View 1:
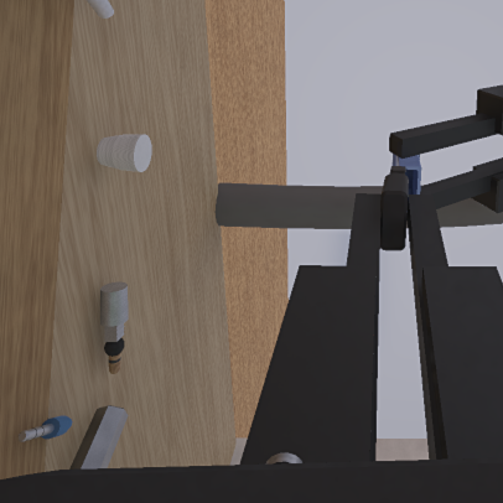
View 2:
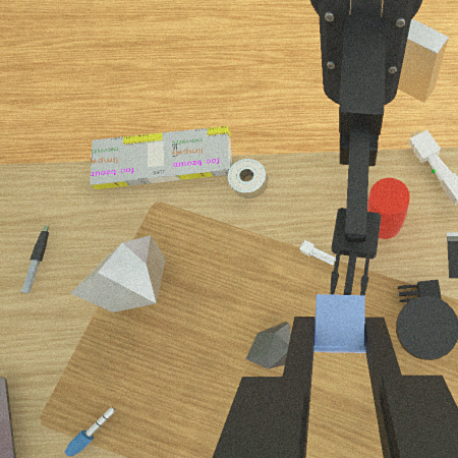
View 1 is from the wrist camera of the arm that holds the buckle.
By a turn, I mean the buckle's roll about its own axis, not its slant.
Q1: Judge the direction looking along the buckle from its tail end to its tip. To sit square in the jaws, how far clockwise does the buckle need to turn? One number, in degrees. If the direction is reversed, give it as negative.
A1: 0
